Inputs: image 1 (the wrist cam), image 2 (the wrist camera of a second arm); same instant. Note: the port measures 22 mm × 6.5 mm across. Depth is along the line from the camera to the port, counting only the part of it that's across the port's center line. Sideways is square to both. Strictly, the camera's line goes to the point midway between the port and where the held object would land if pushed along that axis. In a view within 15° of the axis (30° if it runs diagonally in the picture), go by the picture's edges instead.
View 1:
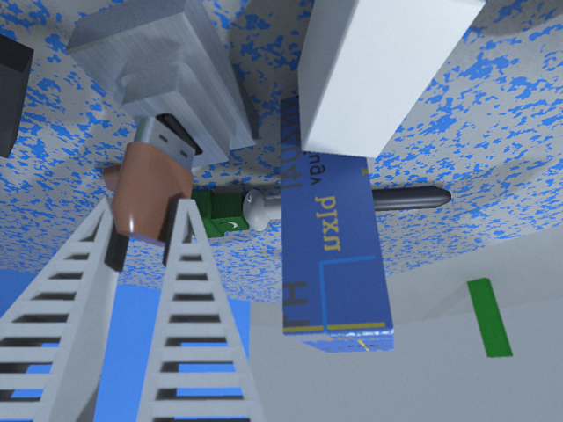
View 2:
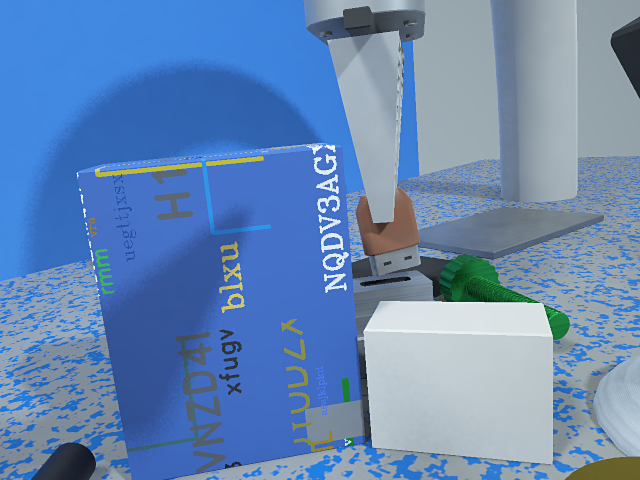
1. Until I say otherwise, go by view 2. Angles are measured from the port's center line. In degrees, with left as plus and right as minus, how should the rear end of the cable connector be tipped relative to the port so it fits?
-8.3°

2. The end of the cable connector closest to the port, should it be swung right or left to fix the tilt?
It should be swung left.
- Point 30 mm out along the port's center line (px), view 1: (167, 216)

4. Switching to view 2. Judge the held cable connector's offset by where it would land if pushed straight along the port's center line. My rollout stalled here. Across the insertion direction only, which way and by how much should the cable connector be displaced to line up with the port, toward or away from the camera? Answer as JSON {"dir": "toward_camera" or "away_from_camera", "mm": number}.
{"dir": "toward_camera", "mm": 1.6}

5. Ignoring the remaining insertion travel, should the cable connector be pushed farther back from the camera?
No.

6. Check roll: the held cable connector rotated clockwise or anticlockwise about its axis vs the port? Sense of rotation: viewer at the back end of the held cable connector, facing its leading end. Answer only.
Anticlockwise

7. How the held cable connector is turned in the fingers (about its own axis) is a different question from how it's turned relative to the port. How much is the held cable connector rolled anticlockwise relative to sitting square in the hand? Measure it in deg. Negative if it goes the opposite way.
26.2
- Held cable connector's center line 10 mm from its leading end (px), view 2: (392, 246)
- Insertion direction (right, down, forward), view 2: [0.09, 0.97, 0.21]
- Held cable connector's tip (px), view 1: (169, 136)
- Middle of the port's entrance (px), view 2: (385, 281)
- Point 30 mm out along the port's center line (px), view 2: (380, 211)
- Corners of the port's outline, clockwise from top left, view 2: (358, 282), (407, 275), (412, 279), (362, 286)
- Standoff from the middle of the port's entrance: 4.4 mm
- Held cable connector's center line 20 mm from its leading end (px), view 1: (156, 194)
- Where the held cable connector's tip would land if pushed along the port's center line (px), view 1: (171, 125)

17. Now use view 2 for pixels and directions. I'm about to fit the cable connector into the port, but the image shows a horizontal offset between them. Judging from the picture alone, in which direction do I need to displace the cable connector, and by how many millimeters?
Left, 5.3 mm.

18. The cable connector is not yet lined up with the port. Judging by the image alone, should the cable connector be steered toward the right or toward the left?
Toward the left
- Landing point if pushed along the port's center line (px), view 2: (397, 279)

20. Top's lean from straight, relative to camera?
5.6° away from the camera.

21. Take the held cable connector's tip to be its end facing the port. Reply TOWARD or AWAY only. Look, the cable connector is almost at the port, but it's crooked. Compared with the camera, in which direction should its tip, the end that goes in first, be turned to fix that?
AWAY
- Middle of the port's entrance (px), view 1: (180, 136)
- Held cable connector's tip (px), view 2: (397, 269)
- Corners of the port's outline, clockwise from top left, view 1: (152, 115), (170, 111), (205, 153), (189, 156)

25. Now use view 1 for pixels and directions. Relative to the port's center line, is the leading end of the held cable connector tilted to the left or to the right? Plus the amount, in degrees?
2.0° right

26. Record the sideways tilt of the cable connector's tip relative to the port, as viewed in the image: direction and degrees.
Right, 2.0°
